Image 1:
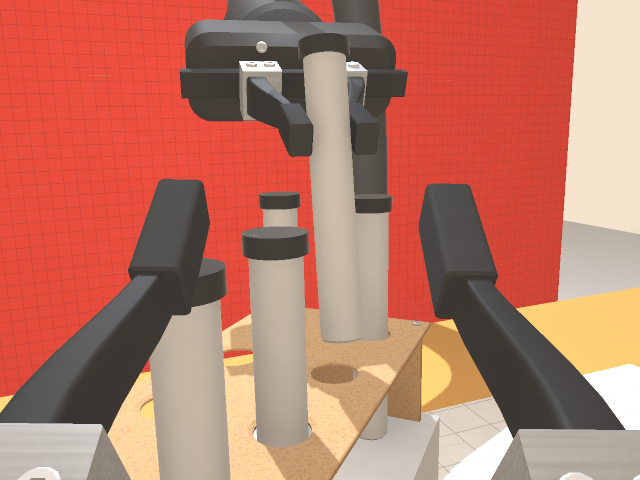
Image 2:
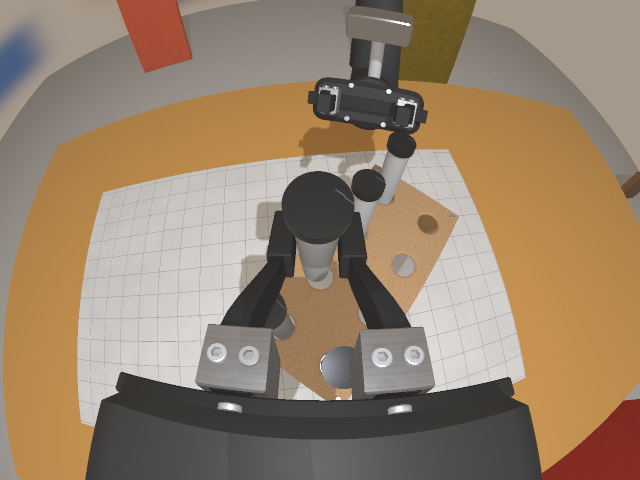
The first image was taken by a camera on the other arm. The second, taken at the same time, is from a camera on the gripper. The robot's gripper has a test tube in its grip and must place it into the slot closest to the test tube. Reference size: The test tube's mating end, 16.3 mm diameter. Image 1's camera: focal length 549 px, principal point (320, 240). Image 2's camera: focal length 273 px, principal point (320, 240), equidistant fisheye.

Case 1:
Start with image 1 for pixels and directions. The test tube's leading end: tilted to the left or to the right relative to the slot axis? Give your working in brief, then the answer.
Leading end at (342, 339)
50 mm back along its center line: (333, 209)
If it were straight, that would be at (340, 210)
The difference has a component of 6.5 px to the left
At about 2.67 px/mm, that's 6.5 / 2.67 = 2.4 mm
Its top leans asin(2.4 / 50) = 3° that way, so its leading end points to the right
=> right

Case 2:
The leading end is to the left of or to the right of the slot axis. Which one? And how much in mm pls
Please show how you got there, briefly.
Leading end at (342, 339), slot at (334, 371)
Gap along the axis ≈ 12.9 mm
Pushed straight in, it lands at (342, 370)
Its miss has a component of 8.0 px to the right
Scale that way ≈ 2.57 px/mm
Offset = 8.0 / 2.57 = 3.1 mm
=> 3.1 mm right

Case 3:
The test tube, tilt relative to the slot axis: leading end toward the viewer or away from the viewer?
toward

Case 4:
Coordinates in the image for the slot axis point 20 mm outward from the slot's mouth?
(333, 322)

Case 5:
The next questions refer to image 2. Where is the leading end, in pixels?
(316, 269)

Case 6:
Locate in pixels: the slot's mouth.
(320, 276)

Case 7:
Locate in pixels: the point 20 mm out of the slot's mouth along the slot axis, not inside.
(320, 267)

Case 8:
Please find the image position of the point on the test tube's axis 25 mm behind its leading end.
(316, 263)

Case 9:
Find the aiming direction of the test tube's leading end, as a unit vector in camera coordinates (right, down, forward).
[-0.02, 0.26, 0.96]

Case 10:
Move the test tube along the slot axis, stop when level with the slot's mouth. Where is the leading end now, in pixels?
(316, 275)
